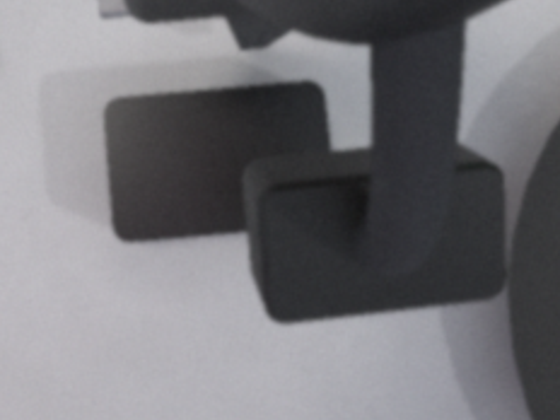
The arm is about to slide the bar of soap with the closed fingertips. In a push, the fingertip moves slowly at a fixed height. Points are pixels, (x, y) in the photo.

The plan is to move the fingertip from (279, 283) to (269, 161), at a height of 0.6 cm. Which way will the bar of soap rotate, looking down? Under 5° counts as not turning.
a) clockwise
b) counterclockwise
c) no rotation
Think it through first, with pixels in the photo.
In the photo, it goes mostly up.
The center of mass is at (218, 160).
The push's line passes right of the center of mass.
Pushing up, right of the center of mass, turns it counterclockwise.
Answer: b
